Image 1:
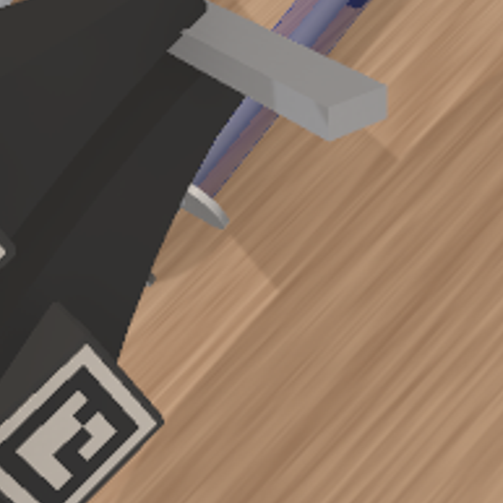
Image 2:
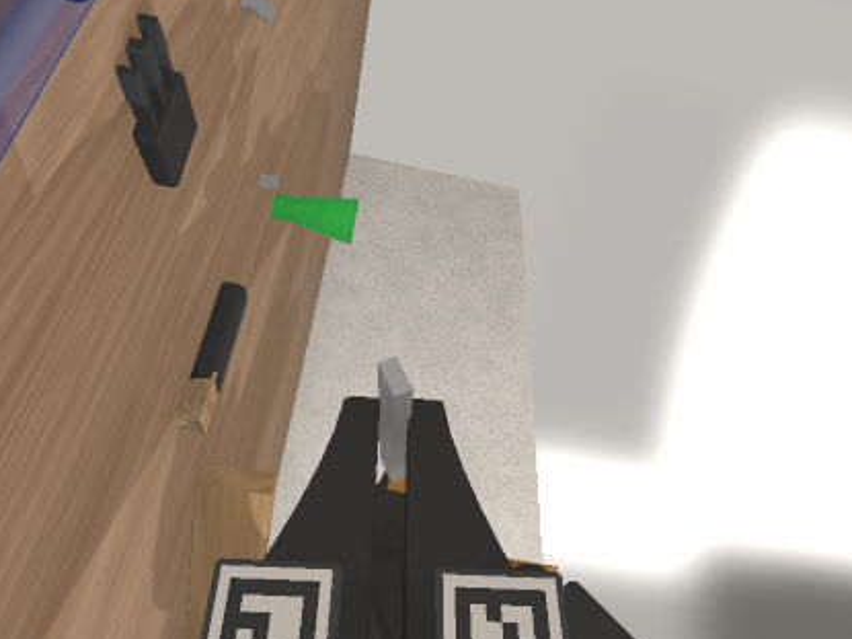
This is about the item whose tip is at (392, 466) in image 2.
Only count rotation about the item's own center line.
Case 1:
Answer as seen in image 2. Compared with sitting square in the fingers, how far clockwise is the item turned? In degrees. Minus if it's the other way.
-25

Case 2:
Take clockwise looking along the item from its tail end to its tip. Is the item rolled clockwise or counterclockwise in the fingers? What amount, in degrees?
25° counterclockwise

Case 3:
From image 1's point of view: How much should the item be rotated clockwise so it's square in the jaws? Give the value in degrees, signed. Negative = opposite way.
-25
